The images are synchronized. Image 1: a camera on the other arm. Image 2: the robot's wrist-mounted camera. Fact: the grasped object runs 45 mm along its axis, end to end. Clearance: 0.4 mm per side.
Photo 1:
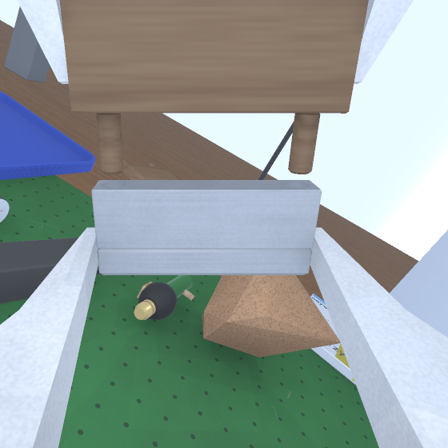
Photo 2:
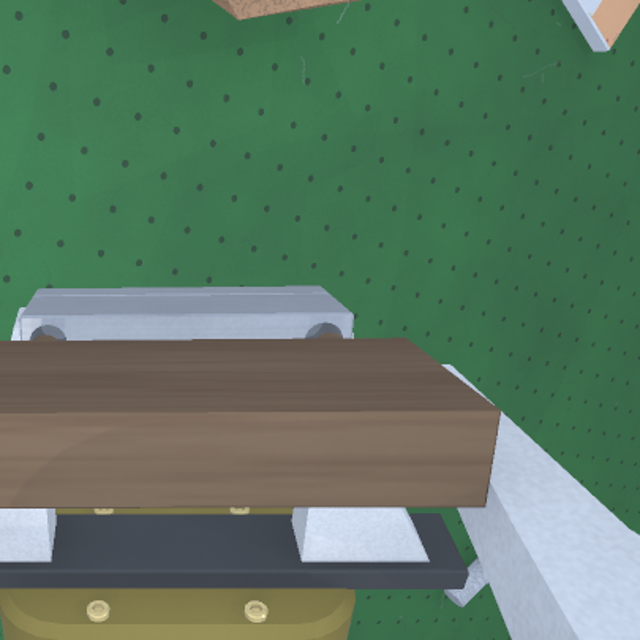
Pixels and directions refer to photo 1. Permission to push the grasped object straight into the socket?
Yes. It's lined up and straight, so slide it straight in.

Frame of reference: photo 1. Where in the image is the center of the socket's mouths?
(205, 184)

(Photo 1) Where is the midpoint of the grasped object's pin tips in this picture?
(206, 172)

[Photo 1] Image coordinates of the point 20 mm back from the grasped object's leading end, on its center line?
(209, 84)

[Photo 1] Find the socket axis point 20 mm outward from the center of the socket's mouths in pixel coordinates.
(208, 99)

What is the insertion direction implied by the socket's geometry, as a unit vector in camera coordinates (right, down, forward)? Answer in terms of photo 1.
[0.00, 0.91, 0.41]

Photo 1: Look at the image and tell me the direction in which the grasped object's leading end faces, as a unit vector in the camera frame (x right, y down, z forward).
[0.00, 0.91, 0.41]

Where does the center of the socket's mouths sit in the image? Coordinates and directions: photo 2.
(185, 342)

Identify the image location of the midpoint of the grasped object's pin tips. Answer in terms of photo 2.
(186, 349)

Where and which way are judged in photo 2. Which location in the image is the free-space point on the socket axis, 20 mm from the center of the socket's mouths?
(193, 379)

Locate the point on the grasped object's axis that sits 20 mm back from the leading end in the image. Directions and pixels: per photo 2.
(194, 388)

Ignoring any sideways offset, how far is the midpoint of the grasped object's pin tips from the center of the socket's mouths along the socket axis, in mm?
3.2 mm

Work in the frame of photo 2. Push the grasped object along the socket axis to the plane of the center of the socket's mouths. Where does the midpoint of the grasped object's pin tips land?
(185, 343)

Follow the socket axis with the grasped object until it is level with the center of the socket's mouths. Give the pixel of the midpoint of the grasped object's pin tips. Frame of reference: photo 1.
(205, 184)
